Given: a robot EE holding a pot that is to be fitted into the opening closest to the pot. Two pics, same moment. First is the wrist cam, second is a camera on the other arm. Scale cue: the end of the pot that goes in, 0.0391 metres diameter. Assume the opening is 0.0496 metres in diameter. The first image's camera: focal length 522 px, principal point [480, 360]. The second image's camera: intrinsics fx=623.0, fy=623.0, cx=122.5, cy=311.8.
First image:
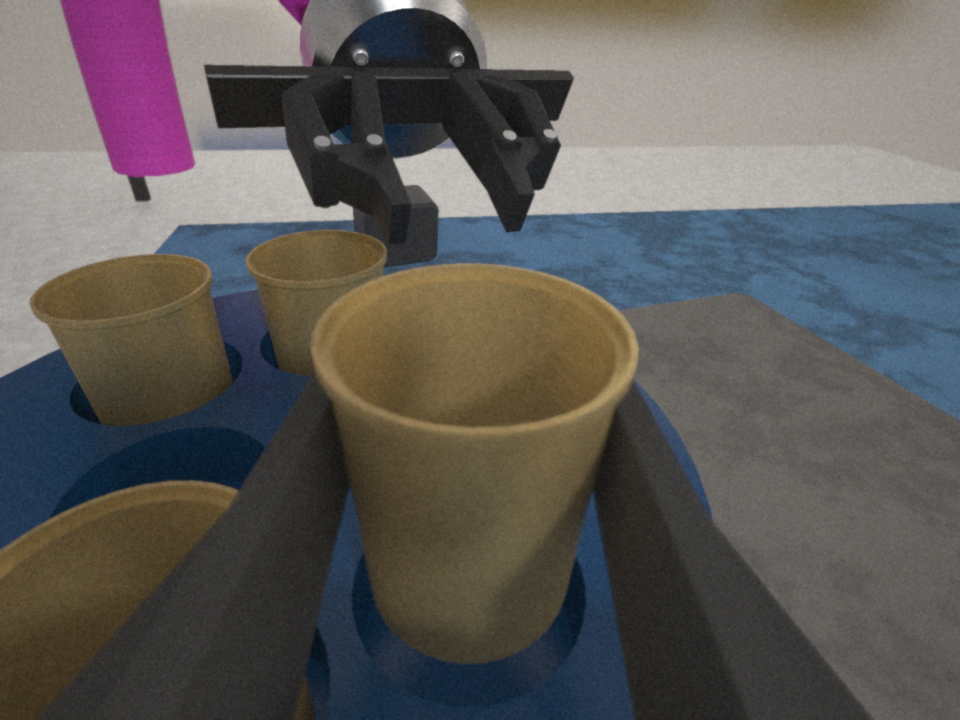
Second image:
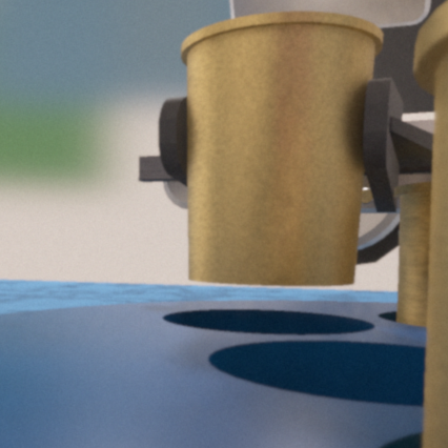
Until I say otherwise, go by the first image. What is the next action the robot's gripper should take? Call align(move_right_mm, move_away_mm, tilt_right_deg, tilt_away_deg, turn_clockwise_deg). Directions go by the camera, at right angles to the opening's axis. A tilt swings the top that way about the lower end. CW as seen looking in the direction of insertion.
align(0.1, 2.4, 0, 0, 0)
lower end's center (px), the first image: [469, 562]
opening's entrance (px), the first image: [469, 579]
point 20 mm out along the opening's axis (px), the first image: [471, 517]
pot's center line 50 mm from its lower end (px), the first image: [475, 354]
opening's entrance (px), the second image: [264, 319]
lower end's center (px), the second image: [269, 280]
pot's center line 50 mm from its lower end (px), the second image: [277, 67]
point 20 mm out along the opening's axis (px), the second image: [268, 236]
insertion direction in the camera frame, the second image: [-0.01, 0.99, 0.11]
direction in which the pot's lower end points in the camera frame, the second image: [-0.01, 0.99, 0.11]
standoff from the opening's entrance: 9 mm
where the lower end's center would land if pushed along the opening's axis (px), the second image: [267, 318]
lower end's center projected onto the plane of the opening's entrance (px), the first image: [468, 590]
